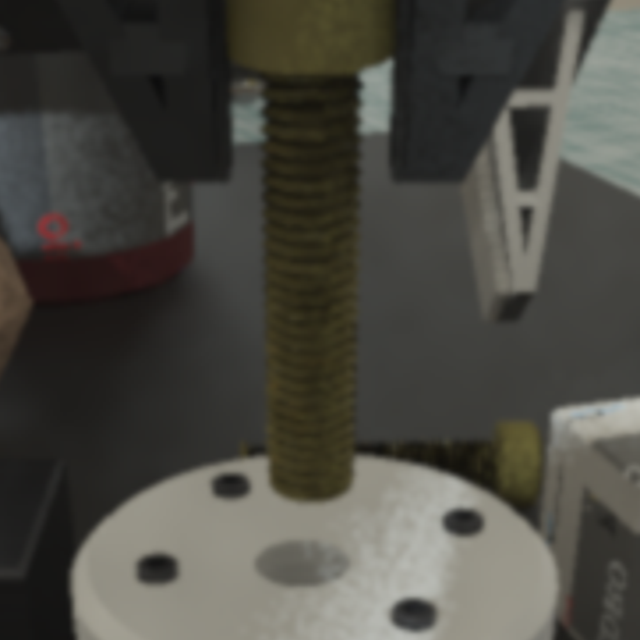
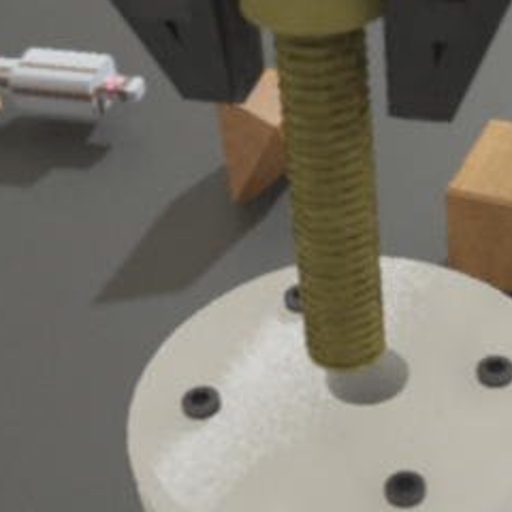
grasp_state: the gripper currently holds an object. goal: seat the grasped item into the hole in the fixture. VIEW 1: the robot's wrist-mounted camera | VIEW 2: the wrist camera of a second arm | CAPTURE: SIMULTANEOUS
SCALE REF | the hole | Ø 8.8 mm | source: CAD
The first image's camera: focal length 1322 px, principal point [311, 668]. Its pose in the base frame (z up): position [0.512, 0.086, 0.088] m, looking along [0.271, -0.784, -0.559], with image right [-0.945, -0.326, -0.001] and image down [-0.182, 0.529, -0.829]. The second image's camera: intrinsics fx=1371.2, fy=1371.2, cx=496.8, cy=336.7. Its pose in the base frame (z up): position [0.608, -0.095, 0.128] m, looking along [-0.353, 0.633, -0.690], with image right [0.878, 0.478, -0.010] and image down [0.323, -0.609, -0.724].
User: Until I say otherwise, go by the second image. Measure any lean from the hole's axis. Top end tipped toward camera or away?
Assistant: away
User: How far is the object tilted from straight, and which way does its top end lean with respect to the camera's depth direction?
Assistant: 5 degrees, top end away from the camera
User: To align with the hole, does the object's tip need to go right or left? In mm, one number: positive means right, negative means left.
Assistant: +2
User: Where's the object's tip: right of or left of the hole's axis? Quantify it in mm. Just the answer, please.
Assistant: left, 2 mm
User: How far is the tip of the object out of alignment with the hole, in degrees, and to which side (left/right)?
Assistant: 2 degrees, left
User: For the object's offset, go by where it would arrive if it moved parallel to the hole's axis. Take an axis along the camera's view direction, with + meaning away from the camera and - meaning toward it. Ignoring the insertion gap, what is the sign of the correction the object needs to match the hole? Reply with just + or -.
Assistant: +
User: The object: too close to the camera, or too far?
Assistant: Too close
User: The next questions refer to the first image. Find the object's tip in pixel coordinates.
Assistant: [311, 482]
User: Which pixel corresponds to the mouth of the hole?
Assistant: [302, 562]
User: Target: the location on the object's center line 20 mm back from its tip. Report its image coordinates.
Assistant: [311, 269]
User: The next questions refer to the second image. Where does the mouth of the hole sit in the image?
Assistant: [367, 374]
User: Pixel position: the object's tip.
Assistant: [346, 349]
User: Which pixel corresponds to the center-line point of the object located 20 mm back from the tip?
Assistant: [331, 175]
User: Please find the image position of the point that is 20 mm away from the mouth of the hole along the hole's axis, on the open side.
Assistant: [350, 223]
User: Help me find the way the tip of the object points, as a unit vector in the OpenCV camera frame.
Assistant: [0.00, 0.78, 0.62]
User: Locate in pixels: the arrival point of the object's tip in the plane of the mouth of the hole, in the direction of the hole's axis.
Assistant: [351, 395]
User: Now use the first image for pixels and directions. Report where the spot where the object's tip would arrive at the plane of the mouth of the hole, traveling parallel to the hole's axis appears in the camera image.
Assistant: [311, 546]
